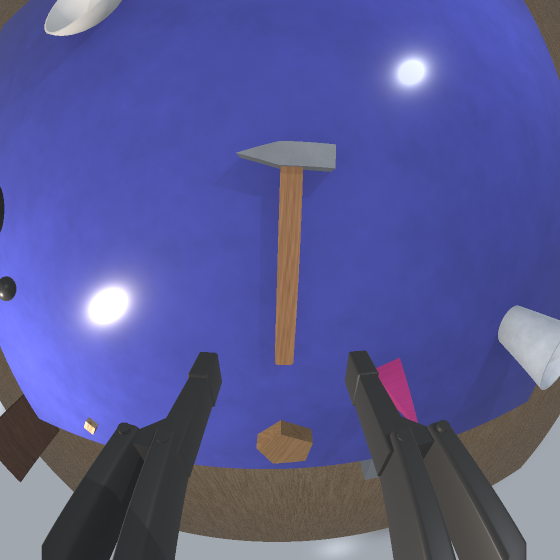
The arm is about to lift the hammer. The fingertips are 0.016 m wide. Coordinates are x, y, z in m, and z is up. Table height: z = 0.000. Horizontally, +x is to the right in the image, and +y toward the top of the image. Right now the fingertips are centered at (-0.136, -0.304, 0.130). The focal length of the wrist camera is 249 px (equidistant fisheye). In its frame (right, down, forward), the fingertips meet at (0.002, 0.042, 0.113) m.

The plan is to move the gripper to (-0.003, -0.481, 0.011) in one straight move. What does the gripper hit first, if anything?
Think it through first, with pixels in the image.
Path of the gripper's tip: (283, 369) to (382, 416)
Height above the table: 0.130 m to 0.011 m
After 0.153 m, a finger hits the plastic pyramid at (400, 405).
Answer: The plastic pyramid

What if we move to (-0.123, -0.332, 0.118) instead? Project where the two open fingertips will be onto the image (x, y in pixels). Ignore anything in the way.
(252, 394) and (356, 391)

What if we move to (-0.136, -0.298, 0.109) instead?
(227, 337) and (338, 336)
